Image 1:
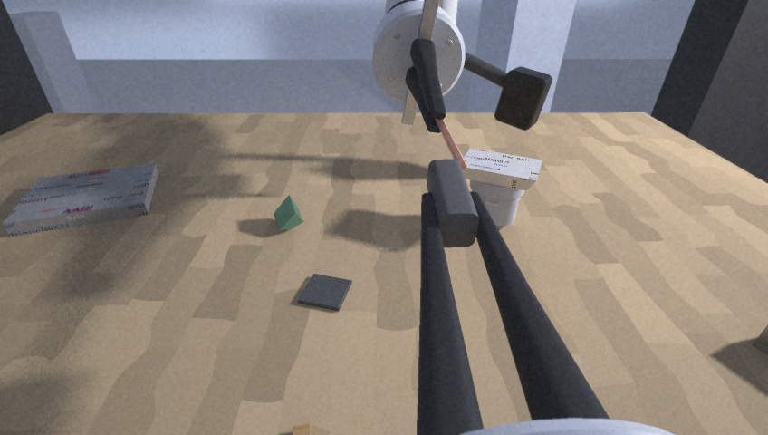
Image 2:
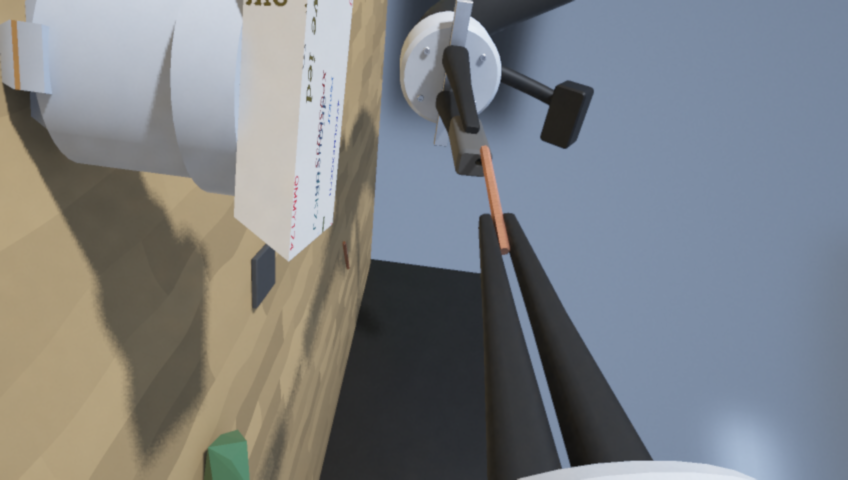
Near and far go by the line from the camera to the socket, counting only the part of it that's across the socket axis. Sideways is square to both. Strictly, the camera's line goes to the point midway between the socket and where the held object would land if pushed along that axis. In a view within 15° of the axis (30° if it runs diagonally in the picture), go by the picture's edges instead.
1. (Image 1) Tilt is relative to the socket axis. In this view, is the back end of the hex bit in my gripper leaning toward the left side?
Yes
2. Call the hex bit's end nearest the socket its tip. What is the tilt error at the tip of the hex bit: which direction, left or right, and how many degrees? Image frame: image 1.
Right, 4°
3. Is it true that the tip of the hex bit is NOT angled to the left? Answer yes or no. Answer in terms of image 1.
yes
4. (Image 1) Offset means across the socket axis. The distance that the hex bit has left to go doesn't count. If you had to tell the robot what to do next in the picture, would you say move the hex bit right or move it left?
I'd say move it left.
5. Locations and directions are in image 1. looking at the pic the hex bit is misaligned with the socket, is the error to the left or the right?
to the right
